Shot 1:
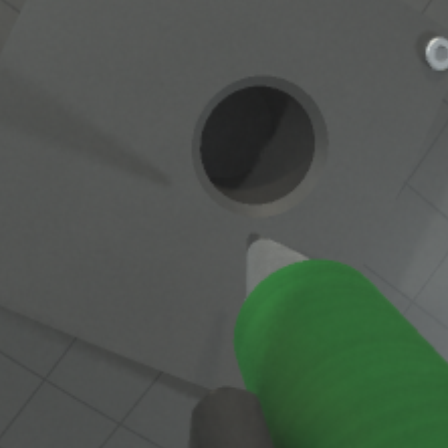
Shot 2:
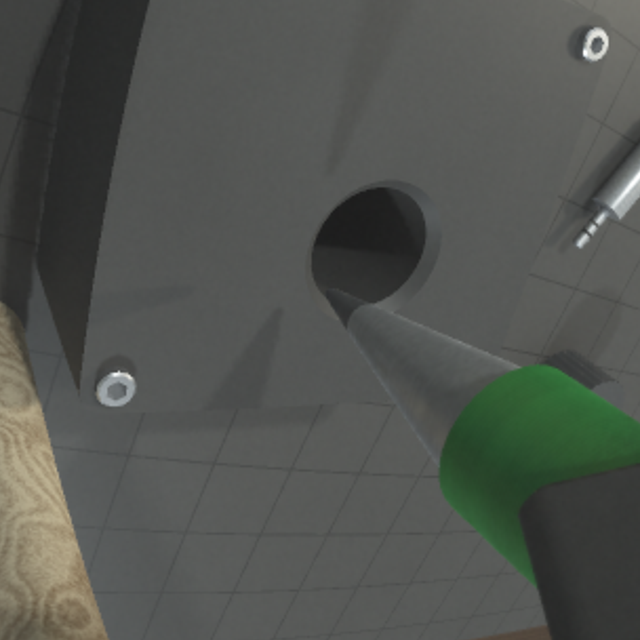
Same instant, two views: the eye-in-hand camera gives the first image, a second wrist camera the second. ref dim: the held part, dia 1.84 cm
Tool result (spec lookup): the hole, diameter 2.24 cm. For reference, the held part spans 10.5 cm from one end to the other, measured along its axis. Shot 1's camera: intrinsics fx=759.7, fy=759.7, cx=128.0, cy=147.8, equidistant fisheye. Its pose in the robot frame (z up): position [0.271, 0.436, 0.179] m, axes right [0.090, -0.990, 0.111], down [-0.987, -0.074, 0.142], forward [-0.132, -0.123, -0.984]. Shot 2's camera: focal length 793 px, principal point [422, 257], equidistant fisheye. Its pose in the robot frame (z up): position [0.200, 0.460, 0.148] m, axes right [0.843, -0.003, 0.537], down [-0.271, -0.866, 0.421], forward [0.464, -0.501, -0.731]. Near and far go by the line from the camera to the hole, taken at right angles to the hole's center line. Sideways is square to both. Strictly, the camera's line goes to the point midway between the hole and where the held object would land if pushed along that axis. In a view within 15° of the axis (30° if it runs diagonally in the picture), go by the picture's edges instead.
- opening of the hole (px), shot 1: [261, 147]
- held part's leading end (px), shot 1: [253, 237]
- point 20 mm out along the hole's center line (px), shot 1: [297, 165]
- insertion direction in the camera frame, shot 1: [-0.11, -0.14, 0.98]
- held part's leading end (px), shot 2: [330, 293]
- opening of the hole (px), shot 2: [376, 254]
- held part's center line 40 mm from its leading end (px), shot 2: [491, 426]
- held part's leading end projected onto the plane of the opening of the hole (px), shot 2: [298, 260]
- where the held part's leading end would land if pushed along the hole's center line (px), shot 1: [236, 221]
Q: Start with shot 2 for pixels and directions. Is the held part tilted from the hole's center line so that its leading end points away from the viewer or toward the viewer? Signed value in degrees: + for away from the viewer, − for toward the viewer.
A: 6
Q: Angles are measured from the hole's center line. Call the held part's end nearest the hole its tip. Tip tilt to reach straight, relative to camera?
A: 6° toward the camera.
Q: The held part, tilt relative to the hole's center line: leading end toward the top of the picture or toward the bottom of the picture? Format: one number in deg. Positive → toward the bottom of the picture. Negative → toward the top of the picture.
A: 3
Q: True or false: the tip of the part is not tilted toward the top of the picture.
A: True
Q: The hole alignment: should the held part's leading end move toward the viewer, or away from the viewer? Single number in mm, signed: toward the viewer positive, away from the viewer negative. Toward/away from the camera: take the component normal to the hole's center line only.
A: -11
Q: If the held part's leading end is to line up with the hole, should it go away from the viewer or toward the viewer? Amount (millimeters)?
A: away, 11 mm
